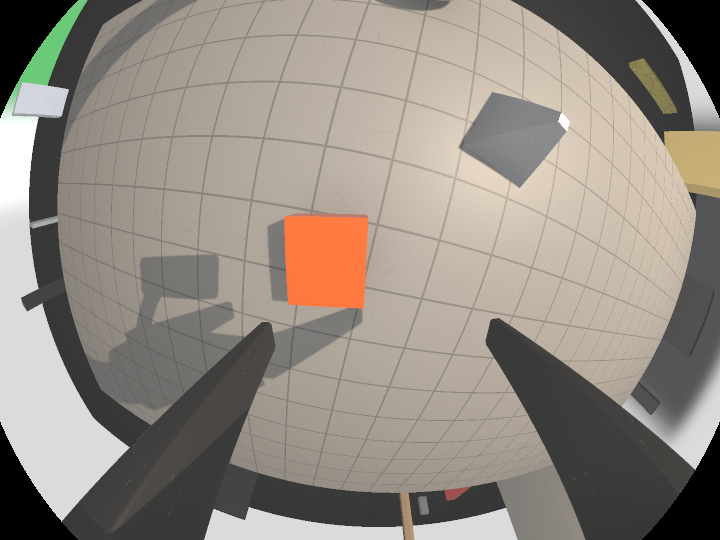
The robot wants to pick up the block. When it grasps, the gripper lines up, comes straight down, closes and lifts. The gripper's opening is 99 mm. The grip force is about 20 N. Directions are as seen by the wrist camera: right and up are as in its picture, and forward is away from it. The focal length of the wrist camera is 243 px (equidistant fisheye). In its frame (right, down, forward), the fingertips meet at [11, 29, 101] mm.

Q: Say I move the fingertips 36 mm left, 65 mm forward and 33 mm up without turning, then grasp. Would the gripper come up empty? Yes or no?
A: No
